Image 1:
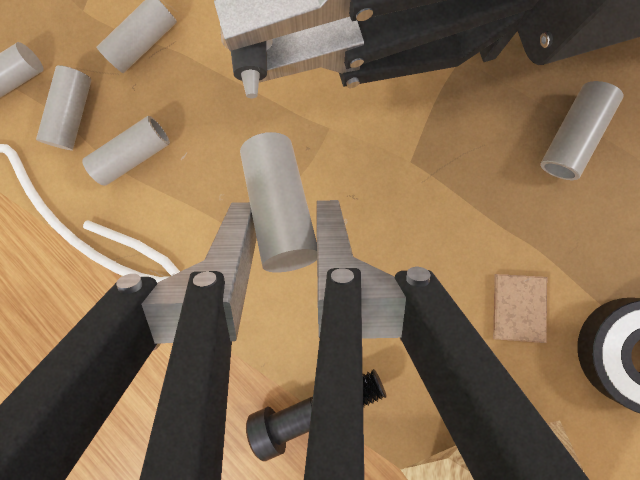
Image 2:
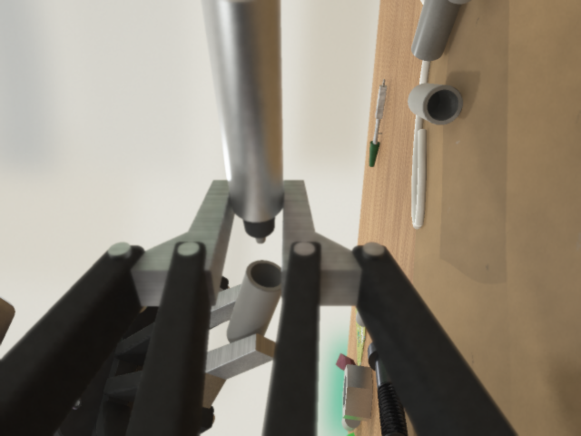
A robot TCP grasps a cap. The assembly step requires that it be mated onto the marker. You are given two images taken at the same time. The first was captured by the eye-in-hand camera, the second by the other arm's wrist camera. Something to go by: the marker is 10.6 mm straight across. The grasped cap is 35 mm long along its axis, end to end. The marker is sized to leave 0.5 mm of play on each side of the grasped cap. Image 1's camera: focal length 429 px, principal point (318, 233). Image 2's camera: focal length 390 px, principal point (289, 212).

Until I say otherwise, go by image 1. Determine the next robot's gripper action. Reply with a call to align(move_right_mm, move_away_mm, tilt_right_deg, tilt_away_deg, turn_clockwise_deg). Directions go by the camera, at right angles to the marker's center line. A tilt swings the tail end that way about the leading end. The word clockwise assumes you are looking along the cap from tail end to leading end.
align(-3.0, -1.1, -7, 18, 0)

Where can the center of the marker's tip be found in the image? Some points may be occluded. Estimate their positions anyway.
(251, 95)

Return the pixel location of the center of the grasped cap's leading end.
(266, 148)

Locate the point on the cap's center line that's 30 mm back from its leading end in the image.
(287, 243)

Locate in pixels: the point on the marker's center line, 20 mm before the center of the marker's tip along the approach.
(256, 164)

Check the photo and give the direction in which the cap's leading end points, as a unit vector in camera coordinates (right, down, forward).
[-0.23, -0.90, 0.38]

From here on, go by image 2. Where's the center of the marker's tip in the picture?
(260, 240)

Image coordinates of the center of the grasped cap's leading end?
(266, 274)

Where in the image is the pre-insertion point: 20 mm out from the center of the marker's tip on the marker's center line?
(263, 275)

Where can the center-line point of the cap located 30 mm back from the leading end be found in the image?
(247, 326)

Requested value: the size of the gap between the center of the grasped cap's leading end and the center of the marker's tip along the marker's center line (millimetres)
15.2 mm

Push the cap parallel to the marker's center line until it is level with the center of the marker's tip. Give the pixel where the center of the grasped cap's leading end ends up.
(264, 247)

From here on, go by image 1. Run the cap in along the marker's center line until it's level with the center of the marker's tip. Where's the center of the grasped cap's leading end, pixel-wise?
(262, 97)
